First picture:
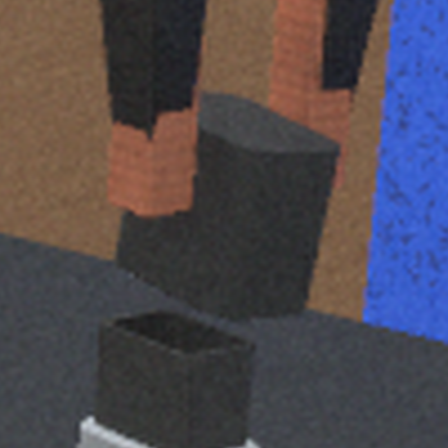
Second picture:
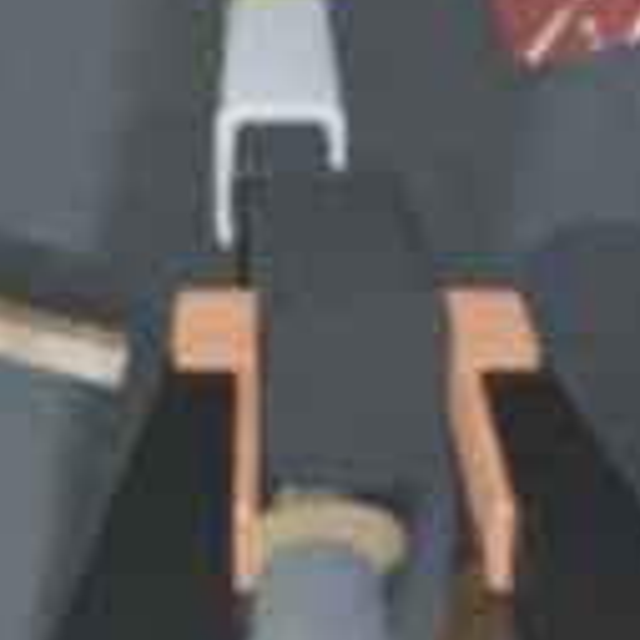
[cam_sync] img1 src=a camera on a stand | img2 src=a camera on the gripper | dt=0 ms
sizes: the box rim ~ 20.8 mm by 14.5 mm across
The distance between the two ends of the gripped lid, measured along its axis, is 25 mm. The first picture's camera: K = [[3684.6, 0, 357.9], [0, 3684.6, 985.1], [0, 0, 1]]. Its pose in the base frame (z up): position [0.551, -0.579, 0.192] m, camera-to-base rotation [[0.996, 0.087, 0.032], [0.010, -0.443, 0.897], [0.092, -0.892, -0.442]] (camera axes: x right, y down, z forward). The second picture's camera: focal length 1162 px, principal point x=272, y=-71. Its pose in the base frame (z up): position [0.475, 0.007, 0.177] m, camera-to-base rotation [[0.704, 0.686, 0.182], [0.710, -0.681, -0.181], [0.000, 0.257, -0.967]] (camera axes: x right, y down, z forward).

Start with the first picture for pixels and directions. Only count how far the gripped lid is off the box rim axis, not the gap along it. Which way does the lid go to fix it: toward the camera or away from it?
Toward the camera, 4.8 mm.

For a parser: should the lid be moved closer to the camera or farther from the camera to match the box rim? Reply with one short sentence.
It should be moved closer to the camera.

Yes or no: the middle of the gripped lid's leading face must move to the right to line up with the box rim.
No
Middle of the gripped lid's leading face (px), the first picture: x=209, y=286
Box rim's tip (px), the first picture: x=177, y=332
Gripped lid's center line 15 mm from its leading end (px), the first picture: x=229, y=188
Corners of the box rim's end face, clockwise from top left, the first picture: x=93, y=320, x=166, y=307, x=261, y=344, x=188, y=358
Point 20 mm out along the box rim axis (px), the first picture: x=186, y=198
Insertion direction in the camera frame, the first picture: [-0.09, 0.89, 0.44]
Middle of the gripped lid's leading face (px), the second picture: x=330, y=256
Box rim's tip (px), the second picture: x=281, y=237
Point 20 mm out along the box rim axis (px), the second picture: x=283, y=323
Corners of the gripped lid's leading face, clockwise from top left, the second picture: x=251, y=170, x=413, y=164, x=404, y=336, x=252, y=344
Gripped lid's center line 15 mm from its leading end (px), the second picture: x=346, y=334
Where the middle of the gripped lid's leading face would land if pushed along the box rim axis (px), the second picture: x=328, y=233
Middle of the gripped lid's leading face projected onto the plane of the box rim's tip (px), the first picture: x=206, y=325
